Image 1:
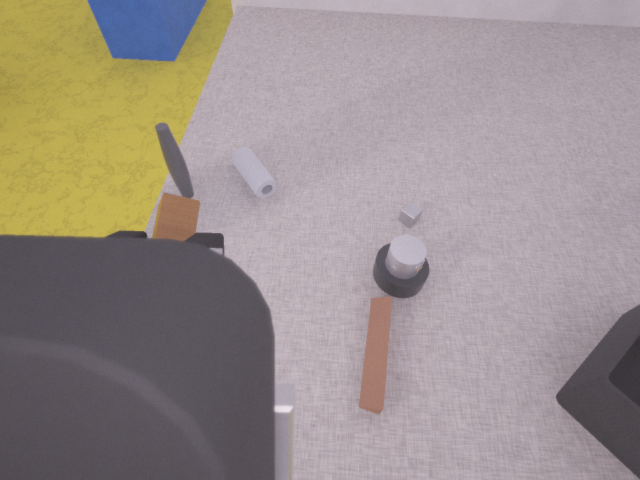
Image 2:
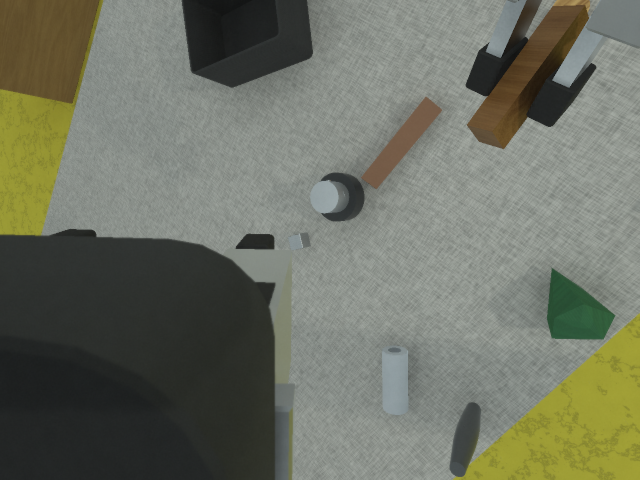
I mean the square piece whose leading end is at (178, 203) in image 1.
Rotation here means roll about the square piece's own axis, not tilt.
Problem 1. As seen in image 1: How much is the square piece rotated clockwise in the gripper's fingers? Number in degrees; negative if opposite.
+29

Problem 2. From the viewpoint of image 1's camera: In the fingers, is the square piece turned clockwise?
yes

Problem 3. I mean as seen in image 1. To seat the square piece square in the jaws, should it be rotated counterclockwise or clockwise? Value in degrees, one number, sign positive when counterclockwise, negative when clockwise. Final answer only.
+29

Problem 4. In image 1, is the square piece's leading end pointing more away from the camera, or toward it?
away
